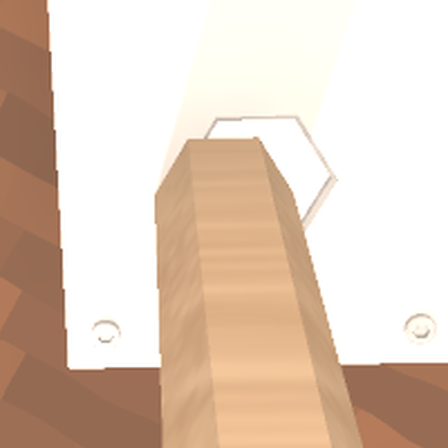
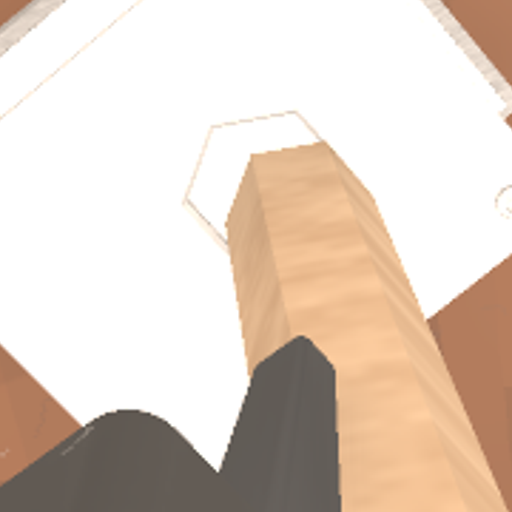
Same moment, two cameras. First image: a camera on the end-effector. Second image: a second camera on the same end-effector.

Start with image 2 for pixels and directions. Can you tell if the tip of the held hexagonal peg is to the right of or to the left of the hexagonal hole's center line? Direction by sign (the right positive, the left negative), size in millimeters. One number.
3.4
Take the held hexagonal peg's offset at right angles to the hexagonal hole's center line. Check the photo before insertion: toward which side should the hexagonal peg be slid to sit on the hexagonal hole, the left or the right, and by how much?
The left, 3.4 mm
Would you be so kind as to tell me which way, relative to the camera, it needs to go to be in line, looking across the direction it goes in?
Toward the camera
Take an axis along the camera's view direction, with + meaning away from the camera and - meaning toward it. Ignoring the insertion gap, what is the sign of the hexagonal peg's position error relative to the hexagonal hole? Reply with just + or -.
+
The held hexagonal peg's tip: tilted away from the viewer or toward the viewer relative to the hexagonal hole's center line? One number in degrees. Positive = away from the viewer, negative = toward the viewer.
1
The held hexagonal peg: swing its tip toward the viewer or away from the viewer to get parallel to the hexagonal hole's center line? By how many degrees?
toward, 1 deg
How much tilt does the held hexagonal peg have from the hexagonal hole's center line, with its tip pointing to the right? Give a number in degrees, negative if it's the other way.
-1
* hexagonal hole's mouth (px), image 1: (256, 182)
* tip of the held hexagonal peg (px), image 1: (223, 193)
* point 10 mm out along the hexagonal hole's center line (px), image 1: (263, 210)
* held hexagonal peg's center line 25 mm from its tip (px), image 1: (236, 276)
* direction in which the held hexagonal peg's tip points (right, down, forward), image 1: [0.07, -0.35, 0.93]
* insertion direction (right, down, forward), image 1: [0.08, -0.33, 0.94]
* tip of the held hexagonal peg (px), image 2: (299, 209)
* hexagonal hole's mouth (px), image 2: (267, 189)
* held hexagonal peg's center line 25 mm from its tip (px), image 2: (318, 278)
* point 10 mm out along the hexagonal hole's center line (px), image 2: (271, 215)
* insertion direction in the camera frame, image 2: [-0.08, -0.33, 0.94]
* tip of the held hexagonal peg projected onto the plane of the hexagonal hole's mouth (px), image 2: (298, 208)
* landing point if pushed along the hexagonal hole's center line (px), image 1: (223, 192)
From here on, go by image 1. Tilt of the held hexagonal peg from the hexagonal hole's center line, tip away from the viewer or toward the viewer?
toward
